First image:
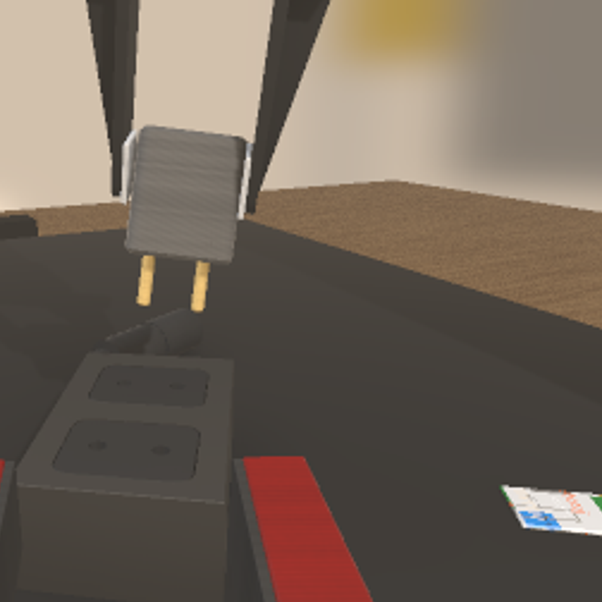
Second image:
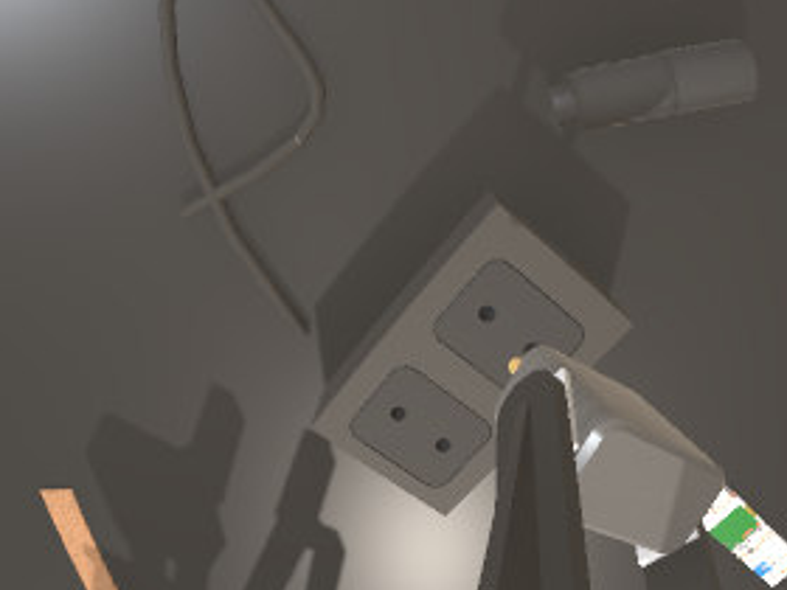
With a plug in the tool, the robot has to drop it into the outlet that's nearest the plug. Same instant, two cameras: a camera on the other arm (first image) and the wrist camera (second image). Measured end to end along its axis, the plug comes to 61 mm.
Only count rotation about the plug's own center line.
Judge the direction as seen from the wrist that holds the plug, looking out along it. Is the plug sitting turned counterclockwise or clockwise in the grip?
counterclockwise
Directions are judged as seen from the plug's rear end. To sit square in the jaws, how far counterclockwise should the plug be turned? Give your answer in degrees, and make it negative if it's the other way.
-10
